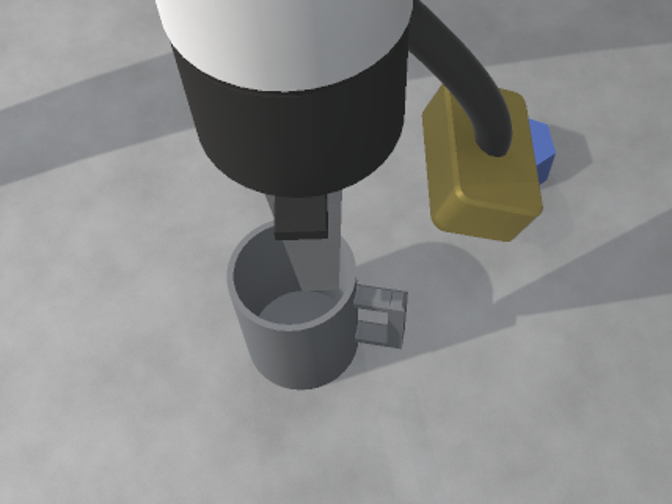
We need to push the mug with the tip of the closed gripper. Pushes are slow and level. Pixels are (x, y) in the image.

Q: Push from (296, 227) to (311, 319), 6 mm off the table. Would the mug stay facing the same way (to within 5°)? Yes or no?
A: Yes
